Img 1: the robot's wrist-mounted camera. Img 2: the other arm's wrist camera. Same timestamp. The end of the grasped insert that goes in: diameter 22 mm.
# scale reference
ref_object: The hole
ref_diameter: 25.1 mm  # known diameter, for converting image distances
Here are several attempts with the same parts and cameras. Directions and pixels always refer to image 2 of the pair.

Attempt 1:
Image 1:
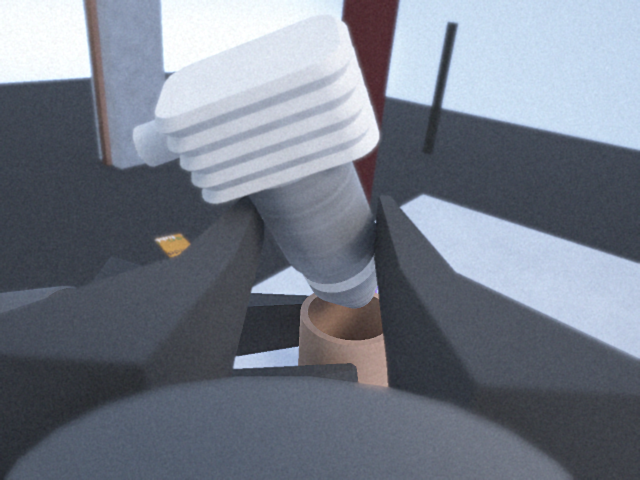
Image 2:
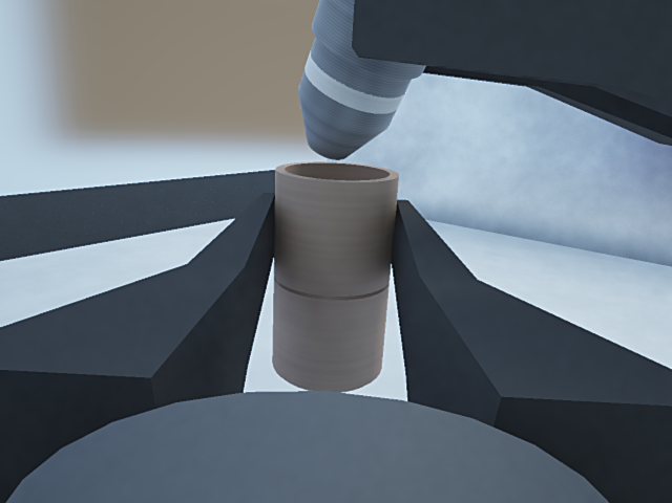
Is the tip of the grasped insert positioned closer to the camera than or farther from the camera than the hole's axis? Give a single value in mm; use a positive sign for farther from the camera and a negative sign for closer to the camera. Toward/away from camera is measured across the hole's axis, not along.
1.9
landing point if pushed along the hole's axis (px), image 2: (326, 169)
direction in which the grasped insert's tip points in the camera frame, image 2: [-0.34, 0.70, 0.63]

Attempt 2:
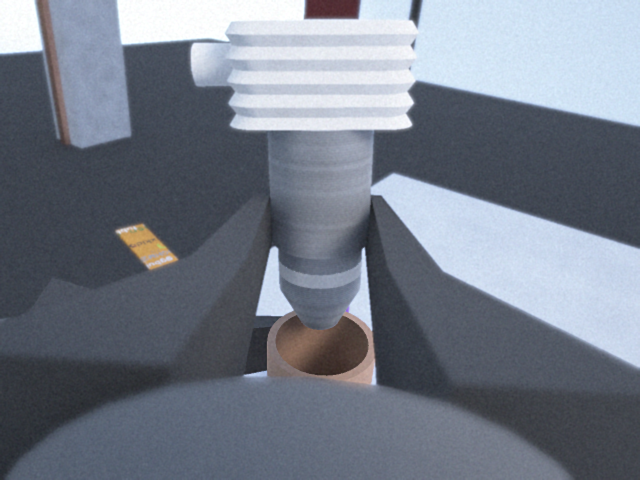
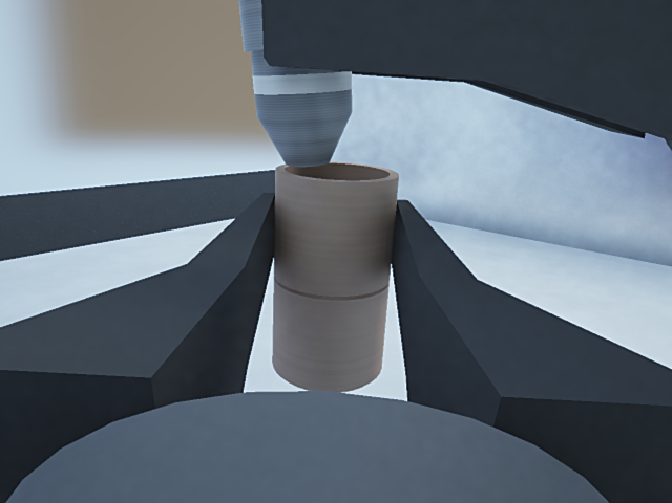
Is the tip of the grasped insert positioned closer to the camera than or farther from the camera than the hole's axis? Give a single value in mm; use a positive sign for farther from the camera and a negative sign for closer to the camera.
0.1
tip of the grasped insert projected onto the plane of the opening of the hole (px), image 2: (307, 169)
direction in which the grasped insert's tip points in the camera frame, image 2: [0.05, 0.94, 0.34]

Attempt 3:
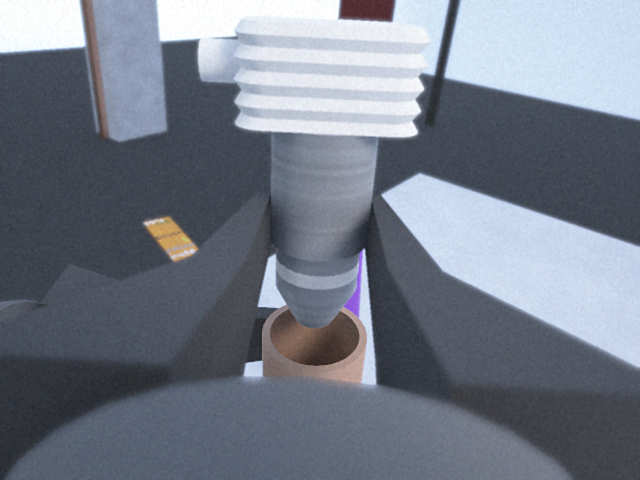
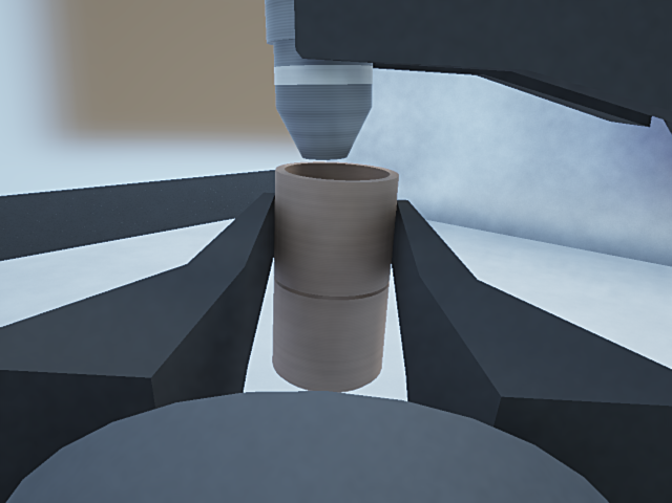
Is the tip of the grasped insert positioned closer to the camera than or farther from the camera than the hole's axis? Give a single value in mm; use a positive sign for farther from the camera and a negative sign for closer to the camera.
-0.3
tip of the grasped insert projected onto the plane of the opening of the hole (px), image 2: (324, 170)
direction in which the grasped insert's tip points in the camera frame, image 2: [0.01, 0.96, 0.29]

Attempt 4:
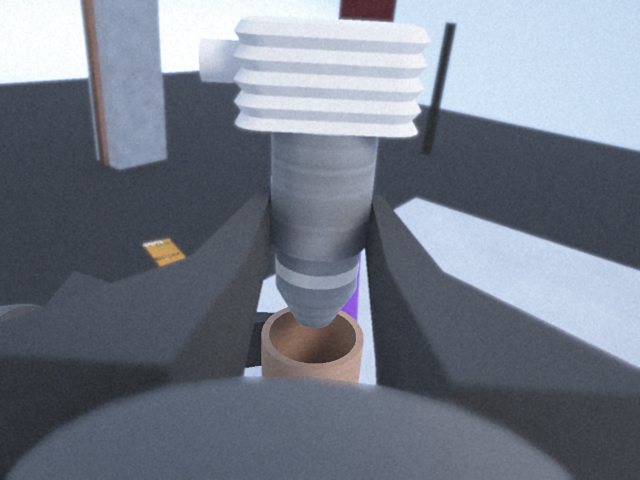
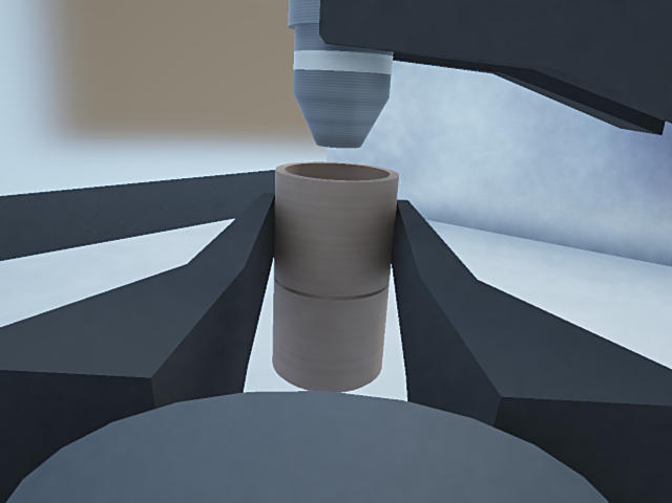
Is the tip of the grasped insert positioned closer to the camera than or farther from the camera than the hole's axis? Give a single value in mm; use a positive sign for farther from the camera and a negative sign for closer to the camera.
0.0
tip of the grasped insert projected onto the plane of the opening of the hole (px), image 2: (337, 170)
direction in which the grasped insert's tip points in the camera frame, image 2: [-0.05, 0.95, 0.29]

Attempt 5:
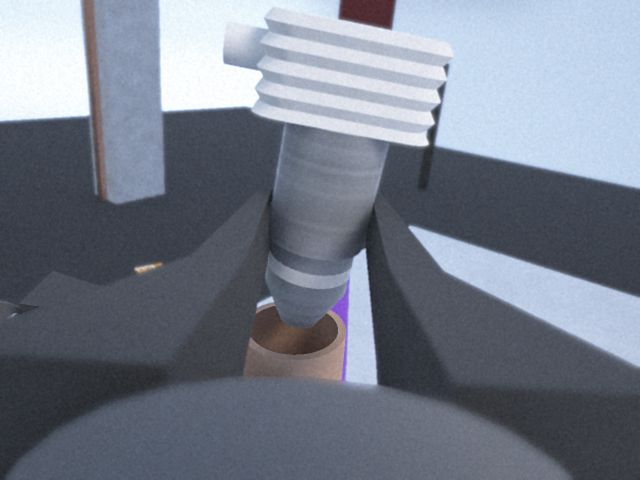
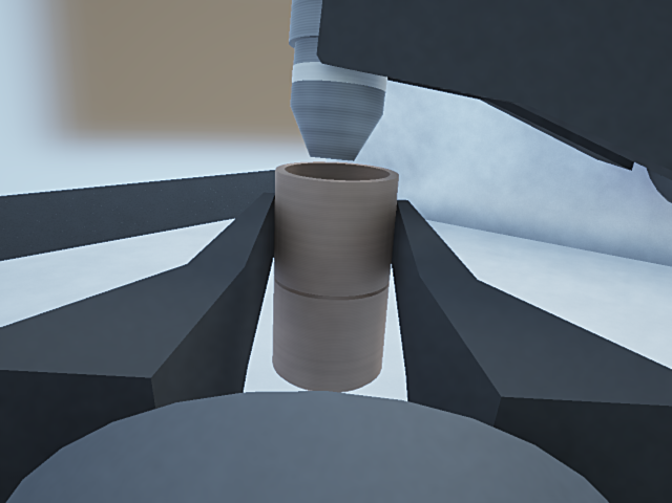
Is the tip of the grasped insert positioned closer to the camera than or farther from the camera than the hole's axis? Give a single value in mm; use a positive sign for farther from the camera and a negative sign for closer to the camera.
1.3
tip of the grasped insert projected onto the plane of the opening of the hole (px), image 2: (331, 169)
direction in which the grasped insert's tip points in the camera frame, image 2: [-0.10, 0.98, 0.16]

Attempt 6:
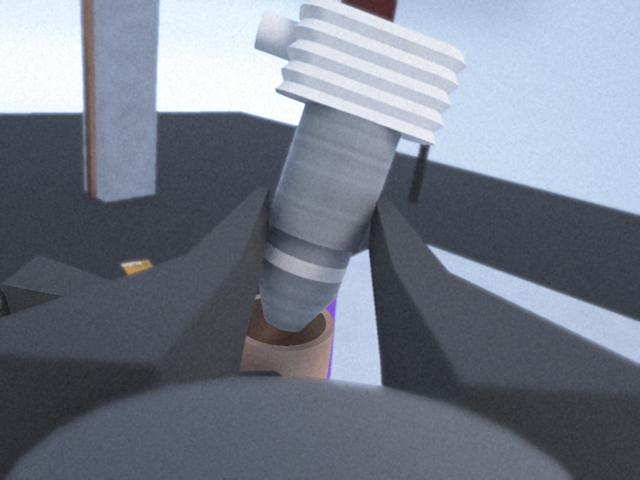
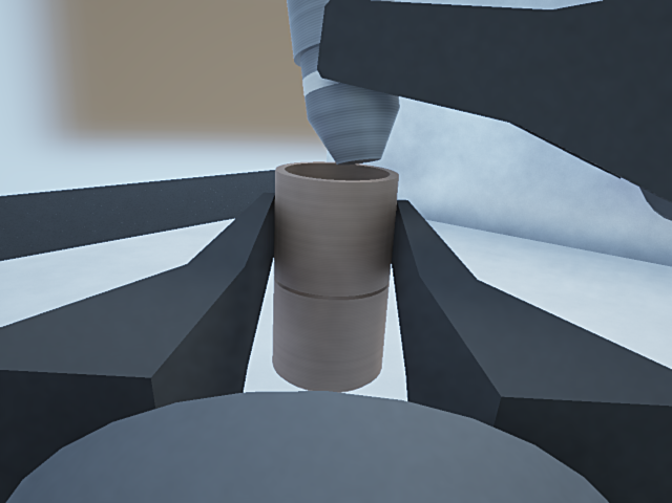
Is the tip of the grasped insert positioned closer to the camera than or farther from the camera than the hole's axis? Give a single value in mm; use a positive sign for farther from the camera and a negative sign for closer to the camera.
0.7
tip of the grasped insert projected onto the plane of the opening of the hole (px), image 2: (358, 171)
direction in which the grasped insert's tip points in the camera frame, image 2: [0.12, 0.99, 0.07]
